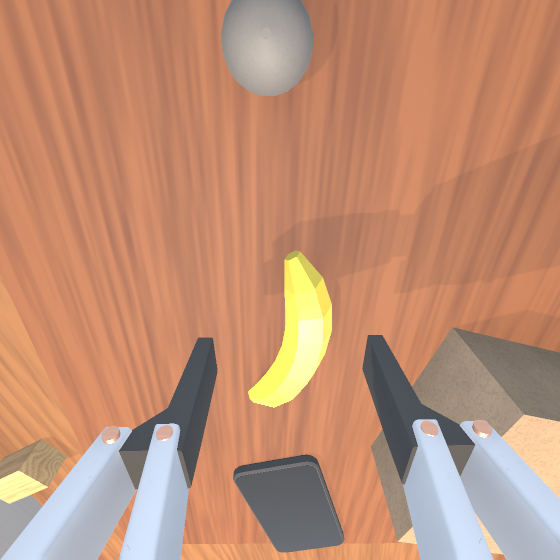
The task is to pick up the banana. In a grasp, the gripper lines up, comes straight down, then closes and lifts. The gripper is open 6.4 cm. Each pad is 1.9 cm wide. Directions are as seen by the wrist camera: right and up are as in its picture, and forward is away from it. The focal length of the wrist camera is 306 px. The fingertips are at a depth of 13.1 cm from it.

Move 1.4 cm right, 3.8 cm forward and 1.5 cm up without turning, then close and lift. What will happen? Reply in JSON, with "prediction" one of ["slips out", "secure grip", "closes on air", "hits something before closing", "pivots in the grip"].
{"prediction": "secure grip"}

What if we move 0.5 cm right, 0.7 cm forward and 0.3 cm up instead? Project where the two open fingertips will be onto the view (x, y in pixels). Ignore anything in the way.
(230, 345) and (372, 343)

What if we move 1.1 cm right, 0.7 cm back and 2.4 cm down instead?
(239, 419) and (397, 416)
